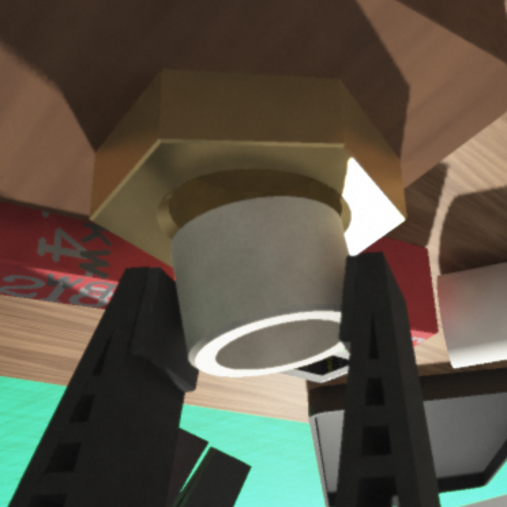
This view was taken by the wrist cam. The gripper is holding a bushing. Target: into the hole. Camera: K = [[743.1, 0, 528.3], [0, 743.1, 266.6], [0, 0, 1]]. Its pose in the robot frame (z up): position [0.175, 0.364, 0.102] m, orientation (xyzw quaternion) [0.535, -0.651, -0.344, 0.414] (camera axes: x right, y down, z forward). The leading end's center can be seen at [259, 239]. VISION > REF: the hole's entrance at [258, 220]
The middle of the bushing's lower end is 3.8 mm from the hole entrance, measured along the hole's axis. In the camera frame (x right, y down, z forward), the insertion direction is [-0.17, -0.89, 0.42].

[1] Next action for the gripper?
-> Tilt the bushing's rear end 9.3 deg left, pivoting on its leading end. Then slide it straight in.

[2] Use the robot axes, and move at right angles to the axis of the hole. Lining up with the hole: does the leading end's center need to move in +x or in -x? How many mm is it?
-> 0.0 mm

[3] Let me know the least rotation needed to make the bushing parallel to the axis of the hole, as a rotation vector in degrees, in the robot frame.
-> [-8, 5, 0]

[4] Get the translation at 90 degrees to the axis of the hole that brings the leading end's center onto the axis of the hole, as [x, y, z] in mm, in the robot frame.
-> [0.0, 0.1, 0.0]

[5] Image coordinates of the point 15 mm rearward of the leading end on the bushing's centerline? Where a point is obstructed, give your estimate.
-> [277, 319]

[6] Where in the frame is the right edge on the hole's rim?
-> [342, 220]

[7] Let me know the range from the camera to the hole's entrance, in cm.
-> 13.7 cm

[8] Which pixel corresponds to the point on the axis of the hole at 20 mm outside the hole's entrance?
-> [261, 327]

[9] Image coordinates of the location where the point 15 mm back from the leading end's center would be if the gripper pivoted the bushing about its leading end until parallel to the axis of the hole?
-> [261, 320]

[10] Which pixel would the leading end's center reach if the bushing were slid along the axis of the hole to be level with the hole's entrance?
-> [259, 220]

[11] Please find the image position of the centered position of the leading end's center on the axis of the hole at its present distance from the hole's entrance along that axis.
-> [259, 239]

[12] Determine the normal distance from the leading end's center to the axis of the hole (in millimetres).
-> 0.1 mm
